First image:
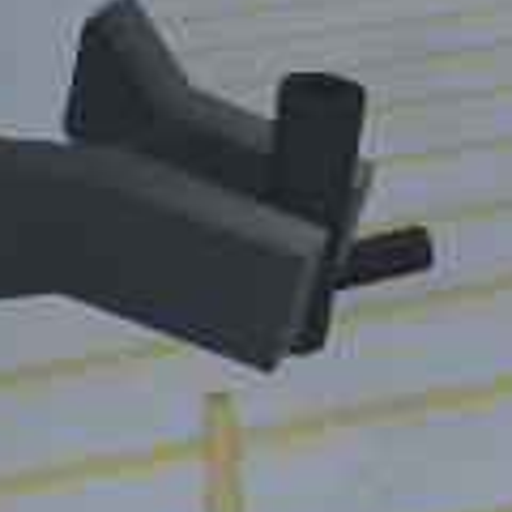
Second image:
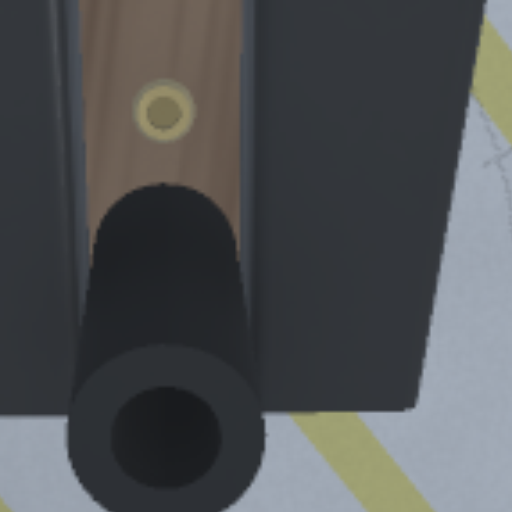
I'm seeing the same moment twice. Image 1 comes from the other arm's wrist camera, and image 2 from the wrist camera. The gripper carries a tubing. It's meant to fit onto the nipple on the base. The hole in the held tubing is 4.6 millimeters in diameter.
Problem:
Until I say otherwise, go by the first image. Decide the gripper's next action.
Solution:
Tilt the tubing's back end 9.4 degrees left and 3.9 degrees away from the camera, pivoting on its leading end. Move the tubing 7.2 mm left and 2.8 mm away from the camera. Then push it straight on.
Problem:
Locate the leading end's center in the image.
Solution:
x=284, y=335
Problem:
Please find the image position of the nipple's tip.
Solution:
x=218, y=398
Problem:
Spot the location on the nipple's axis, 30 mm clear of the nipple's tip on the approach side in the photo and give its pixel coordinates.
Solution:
x=202, y=132
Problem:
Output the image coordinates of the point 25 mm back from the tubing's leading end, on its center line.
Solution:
x=319, y=110
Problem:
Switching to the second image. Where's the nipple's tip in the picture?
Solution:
x=163, y=113
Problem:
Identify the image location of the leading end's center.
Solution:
x=165, y=252
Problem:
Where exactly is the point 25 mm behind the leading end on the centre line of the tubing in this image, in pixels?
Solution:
x=165, y=417
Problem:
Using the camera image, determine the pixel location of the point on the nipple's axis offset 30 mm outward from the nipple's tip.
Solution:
x=164, y=126
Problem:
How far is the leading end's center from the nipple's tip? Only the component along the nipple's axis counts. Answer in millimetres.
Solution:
8.7 mm
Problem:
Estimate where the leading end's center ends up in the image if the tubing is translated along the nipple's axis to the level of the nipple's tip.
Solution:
x=164, y=237
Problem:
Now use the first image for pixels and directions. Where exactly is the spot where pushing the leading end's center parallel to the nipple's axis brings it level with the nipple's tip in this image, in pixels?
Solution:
x=288, y=410
